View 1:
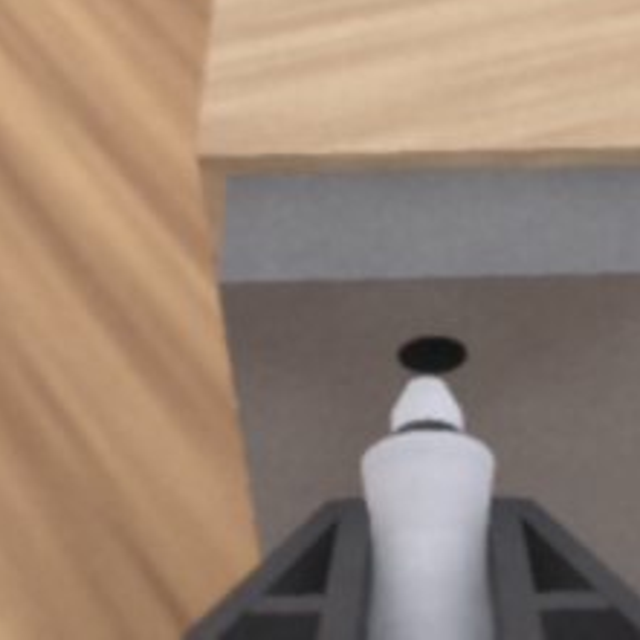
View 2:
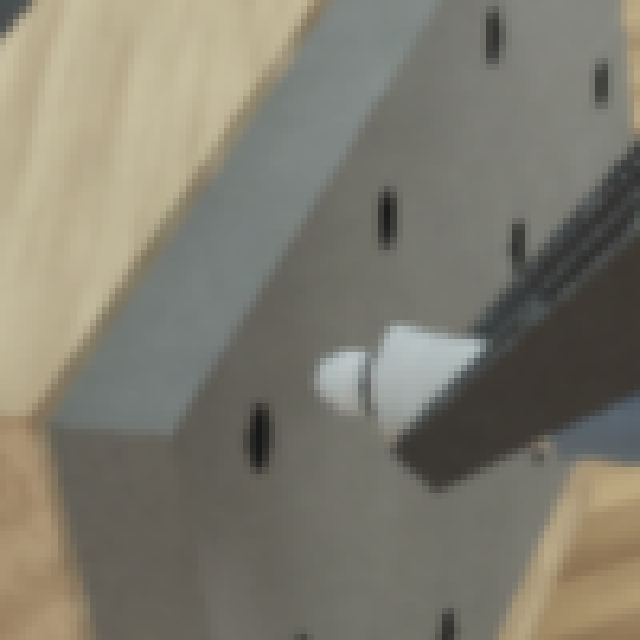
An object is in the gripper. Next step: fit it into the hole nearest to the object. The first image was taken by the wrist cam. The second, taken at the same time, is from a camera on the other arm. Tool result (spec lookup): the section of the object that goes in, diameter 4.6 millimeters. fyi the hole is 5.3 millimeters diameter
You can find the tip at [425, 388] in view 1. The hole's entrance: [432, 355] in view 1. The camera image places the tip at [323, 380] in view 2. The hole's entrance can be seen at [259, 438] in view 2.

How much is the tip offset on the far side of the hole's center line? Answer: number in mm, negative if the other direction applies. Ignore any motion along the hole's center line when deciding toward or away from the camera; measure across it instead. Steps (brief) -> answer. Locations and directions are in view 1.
View 1: tip at [425, 388], hole at [432, 355]
View 2: tip at [323, 380], hole at [259, 438]
Let g be the gap along the axis, d the offset away from view 1's camera, and s the offset to the right in view 1
s ≈ -0.5 mm
In view 1 it looks 2.1 mm out along the axis: 0.85 g + 0.53 d = 2.1
In view 2 it looks -4.5 mm across the axis (down is positive): 0.82 d - 0.57 s = -4.5
Solving: g = 6.1 mm, d = -5.8 mm
Answer: -5.8
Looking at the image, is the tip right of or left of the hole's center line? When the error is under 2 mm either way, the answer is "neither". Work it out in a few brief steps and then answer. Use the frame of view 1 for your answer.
Tip at [425, 388], hole at [432, 355]
Gap along the axis ≈ 6.2 mm
Pushed straight in, it lands at [423, 309]
Its miss has a component of 7.5 px left
Scale that way ≈ 13.88 px/mm
Offset = 7.5 / 13.88 = 0.5 mm
Answer: neither
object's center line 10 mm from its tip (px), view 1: [429, 531]
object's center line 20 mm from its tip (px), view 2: [584, 397]
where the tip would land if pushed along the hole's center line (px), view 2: [244, 375]
